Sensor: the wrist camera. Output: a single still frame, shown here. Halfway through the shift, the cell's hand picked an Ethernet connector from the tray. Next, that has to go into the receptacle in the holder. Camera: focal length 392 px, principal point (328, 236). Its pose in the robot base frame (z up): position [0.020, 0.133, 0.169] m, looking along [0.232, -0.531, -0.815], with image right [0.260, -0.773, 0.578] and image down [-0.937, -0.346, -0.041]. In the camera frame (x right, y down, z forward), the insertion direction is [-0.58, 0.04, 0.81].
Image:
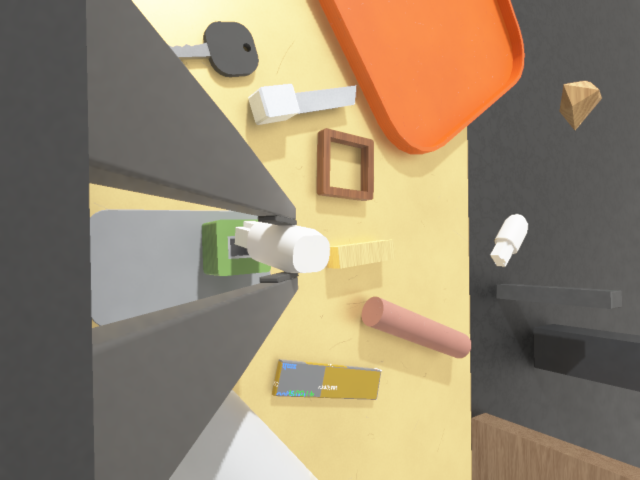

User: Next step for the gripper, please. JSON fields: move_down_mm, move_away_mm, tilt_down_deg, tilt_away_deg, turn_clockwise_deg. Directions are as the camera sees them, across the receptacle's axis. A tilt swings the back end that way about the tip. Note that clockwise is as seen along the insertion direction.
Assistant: {"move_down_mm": 4.4, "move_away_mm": -0.9, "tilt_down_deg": -11, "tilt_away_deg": -4, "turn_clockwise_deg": -1}
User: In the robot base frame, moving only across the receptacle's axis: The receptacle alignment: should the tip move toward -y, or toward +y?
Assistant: -y
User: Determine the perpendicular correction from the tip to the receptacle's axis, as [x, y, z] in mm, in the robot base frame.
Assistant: [-4.4, -1.0, 0.0]
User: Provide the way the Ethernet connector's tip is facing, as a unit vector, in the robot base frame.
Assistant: [0.15, 0.13, -0.98]
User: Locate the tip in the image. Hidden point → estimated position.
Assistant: (248, 235)
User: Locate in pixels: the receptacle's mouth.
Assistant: (244, 246)
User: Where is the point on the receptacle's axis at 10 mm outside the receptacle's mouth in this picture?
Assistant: (255, 246)
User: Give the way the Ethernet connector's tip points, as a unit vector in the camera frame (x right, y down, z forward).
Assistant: [-0.63, -0.14, 0.76]
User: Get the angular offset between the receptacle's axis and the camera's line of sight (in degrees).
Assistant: 23 degrees
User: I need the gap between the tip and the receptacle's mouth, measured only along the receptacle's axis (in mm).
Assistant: 2.3 mm
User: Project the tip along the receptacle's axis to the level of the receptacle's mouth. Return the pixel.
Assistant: (245, 235)
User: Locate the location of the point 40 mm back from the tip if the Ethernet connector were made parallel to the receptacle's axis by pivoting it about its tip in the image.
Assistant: (301, 229)
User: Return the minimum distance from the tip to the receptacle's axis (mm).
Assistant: 4.5 mm
